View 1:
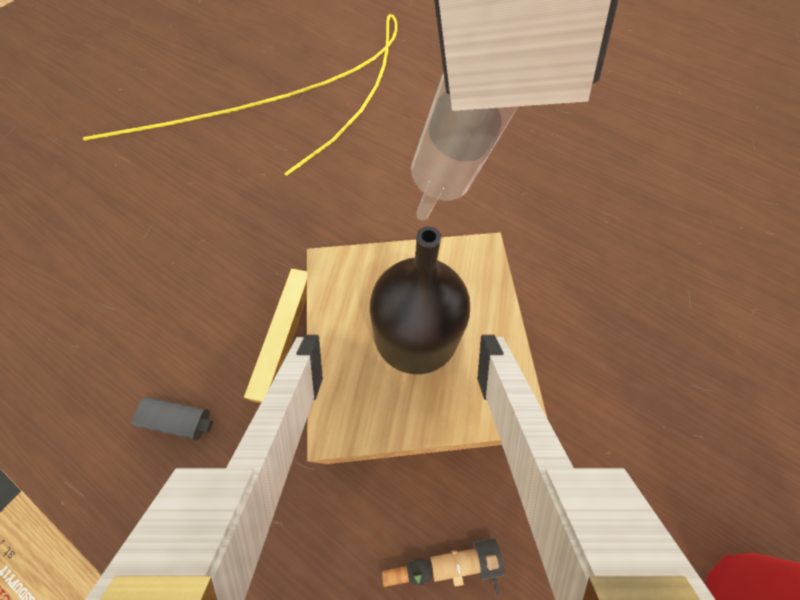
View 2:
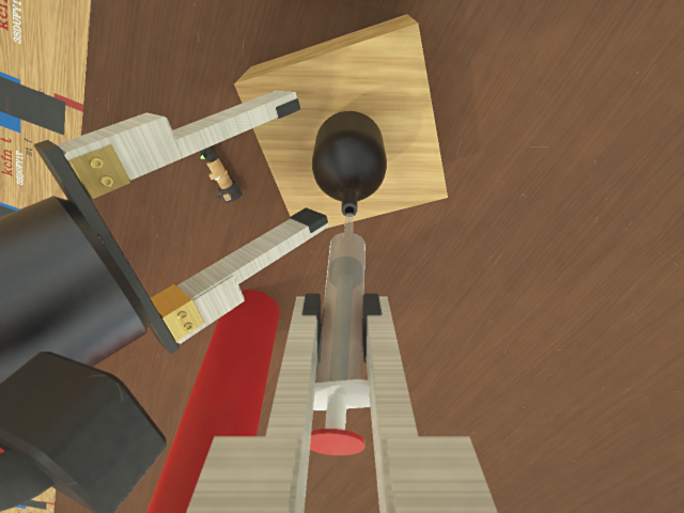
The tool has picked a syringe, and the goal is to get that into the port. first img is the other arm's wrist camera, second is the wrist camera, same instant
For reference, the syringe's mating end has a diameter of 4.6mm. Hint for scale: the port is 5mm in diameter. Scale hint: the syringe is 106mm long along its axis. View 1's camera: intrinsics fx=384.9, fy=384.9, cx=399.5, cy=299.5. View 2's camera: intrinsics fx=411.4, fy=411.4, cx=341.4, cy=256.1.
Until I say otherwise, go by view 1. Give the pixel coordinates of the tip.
[422, 215]

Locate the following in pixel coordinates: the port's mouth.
[429, 236]

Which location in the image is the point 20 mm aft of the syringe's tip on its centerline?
[441, 173]

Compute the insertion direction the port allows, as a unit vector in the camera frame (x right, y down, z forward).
[0.00, 0.41, 0.91]

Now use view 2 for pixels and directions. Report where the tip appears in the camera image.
[349, 215]

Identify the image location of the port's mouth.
[349, 210]

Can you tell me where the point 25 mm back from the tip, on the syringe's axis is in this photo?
[347, 253]

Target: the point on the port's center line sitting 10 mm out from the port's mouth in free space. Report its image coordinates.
[349, 220]

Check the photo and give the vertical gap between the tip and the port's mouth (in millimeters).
10.5

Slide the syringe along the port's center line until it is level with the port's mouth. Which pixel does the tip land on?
[349, 205]

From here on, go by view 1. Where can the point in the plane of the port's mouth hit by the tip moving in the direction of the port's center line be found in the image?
[420, 234]

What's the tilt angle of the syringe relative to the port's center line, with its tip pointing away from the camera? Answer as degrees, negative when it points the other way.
3.5

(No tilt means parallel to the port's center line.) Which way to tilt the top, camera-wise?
Away from the camera.

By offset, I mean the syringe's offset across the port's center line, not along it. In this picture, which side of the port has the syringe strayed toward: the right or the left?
It has strayed toward the left.

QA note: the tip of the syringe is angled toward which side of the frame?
Left

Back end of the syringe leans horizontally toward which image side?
Right

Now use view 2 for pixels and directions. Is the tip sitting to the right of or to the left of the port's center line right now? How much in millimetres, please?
0.1 mm right
